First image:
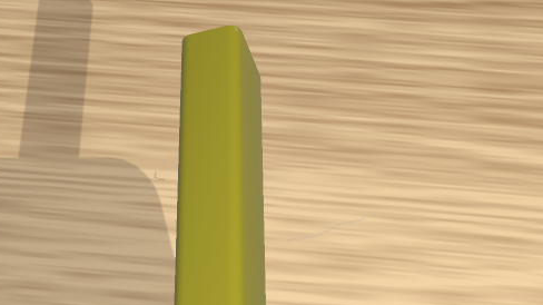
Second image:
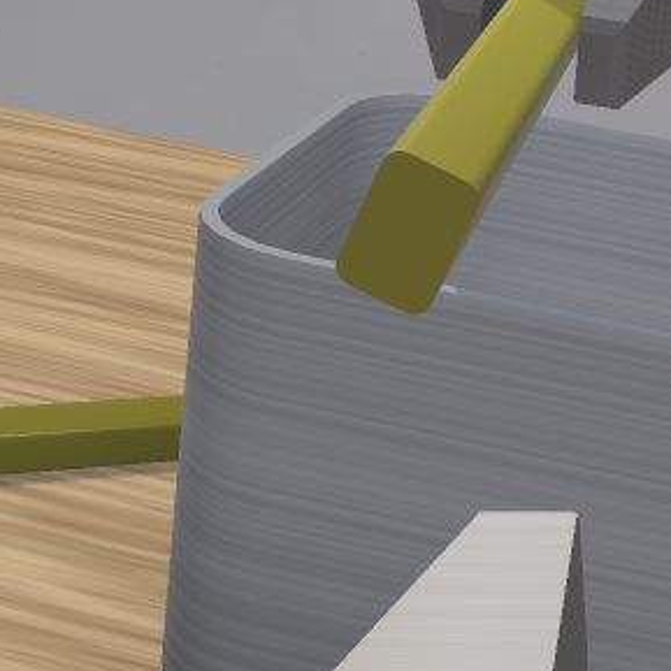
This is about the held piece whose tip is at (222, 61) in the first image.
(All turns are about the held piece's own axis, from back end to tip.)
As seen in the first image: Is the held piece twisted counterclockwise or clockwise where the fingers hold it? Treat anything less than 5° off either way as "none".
Counterclockwise

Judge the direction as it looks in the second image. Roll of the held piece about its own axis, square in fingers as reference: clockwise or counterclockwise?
Clockwise

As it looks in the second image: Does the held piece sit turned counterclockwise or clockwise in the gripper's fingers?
Clockwise
